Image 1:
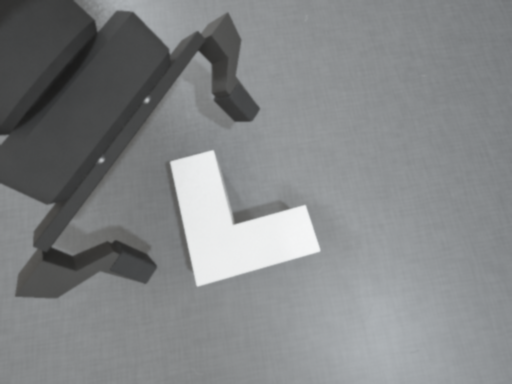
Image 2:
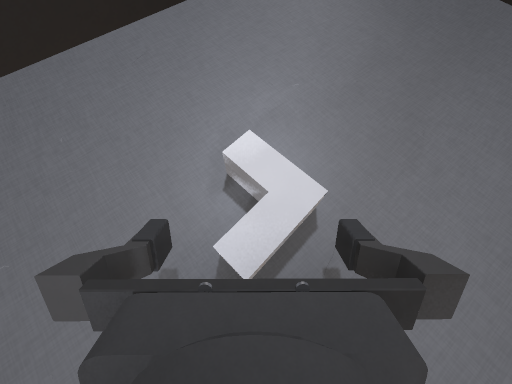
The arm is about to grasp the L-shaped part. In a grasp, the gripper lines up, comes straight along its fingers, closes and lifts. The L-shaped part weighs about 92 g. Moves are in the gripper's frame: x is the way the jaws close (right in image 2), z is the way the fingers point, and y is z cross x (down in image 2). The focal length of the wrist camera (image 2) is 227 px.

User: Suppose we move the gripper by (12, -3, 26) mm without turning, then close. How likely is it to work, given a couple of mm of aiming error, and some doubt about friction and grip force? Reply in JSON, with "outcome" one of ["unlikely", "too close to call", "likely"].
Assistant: {"outcome": "likely"}

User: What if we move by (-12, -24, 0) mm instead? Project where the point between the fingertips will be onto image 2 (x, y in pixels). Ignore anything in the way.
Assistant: (232, 195)

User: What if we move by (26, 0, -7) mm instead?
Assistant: (301, 239)

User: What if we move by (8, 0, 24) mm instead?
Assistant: (266, 215)

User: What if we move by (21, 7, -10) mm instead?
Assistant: (292, 253)

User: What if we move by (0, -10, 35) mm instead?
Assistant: (253, 195)

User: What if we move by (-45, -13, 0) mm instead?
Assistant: (173, 213)

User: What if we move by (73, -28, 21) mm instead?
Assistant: (370, 176)
